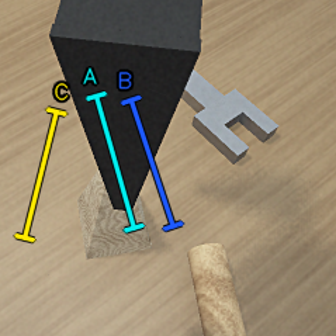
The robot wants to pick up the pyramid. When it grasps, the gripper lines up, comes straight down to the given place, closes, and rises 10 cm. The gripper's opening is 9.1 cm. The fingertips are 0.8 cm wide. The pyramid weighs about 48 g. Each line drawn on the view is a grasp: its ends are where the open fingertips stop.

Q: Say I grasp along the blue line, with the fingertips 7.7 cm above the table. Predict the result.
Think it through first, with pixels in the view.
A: Open fingertips: [131, 100] and [173, 226]
Way in: clear.
Between the pads: nothing. They close 1.2 cm to the side of it.
Answer: The fingers miss it, and close on air.
